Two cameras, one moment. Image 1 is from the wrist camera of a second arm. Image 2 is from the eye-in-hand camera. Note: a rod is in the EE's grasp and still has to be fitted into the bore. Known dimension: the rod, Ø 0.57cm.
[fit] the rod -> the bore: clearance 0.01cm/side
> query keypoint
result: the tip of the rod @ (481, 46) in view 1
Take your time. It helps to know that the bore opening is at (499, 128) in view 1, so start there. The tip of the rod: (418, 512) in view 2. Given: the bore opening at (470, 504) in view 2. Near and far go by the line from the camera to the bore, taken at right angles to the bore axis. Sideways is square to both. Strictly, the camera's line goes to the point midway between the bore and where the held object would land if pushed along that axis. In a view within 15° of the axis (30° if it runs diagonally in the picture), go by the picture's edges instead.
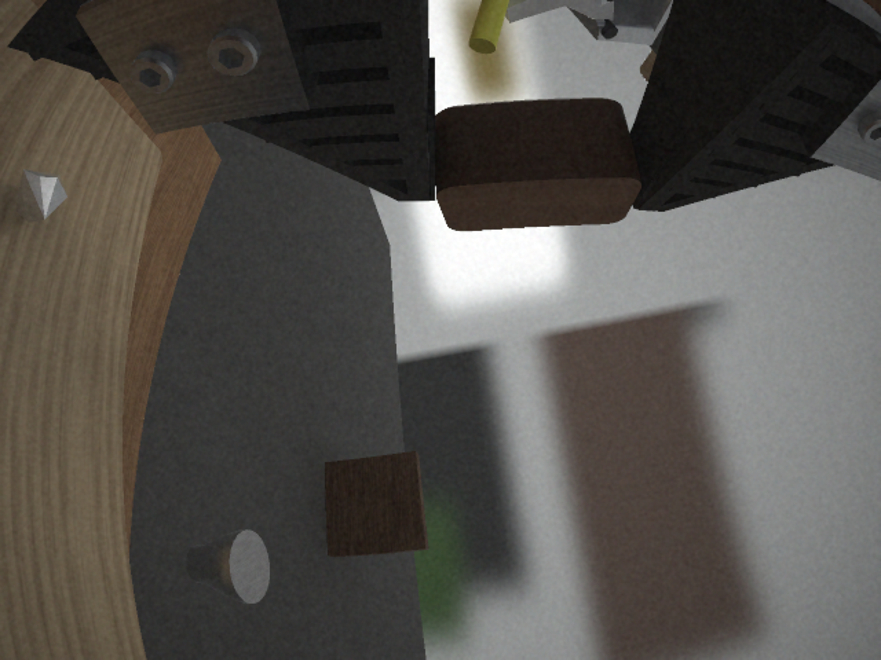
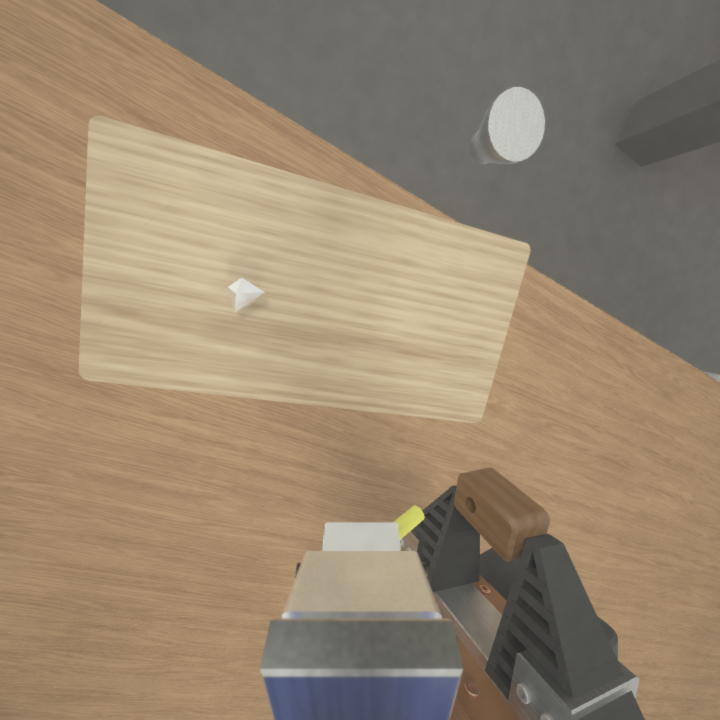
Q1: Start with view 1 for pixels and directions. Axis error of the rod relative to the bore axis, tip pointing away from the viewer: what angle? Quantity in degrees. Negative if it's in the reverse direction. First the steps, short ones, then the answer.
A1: Tip at (481, 46)
10 mm back along its center line: (492, 11)
If it were straight, that would be at (478, 16)
The difference has a component of 5.9 px toward the viewer
At about 3.36 px/mm, that's 5.9 / 3.36 = 1.8 mm
Its back end leans asin(1.8 / 10) = 10° that way, so its tip points away from the viewer
So: 10

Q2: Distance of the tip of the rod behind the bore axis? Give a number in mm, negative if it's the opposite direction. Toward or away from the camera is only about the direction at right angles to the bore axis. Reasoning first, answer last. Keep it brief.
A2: View 1: tip at (481, 46), bore at (499, 128)
View 2: tip at (418, 512), bore at (470, 504)
Let g be the gap along the axis, d the offset away from view 1's camera, and s the offset to the right in view 1
s ≈ -1.6 mm
In view 1 it looks 17.8 mm out along the axis: 0.81 g - 0.59 d - 0.01 s = 17.8
In view 2 it looks -1.8 mm across the axis (down is positive): -0.69 d + 0.73 s = -1.8
Solving: g = 22.6 mm, d = 0.9 mm
So: 0.9

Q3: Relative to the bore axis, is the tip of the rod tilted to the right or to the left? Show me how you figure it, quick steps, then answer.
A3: Tip at (481, 46)
10 mm back along its center line: (492, 11)
If it were straight, that would be at (478, 16)
The difference has a component of 14.4 px to the right
At about 4.7 px/mm, that's 14.4 / 4.7 = 3.1 mm
Its back end leans asin(3.1 / 10) = 18° that way, so its tip points to the left
So: left

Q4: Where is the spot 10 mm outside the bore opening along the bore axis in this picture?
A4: (495, 86)

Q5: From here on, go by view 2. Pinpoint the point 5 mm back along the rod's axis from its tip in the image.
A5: (408, 520)

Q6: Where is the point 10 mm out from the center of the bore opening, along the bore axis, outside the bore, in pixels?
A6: (449, 510)

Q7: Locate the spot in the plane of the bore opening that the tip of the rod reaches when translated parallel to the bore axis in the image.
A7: (468, 500)

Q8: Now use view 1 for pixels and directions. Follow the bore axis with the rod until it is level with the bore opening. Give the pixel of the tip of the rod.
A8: (491, 131)

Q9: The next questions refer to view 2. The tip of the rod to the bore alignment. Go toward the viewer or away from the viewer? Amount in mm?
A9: toward, 0.4 mm

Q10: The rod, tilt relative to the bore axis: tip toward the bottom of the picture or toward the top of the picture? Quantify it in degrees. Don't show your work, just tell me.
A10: up, 20°

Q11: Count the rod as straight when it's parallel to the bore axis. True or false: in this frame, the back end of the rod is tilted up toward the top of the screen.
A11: False
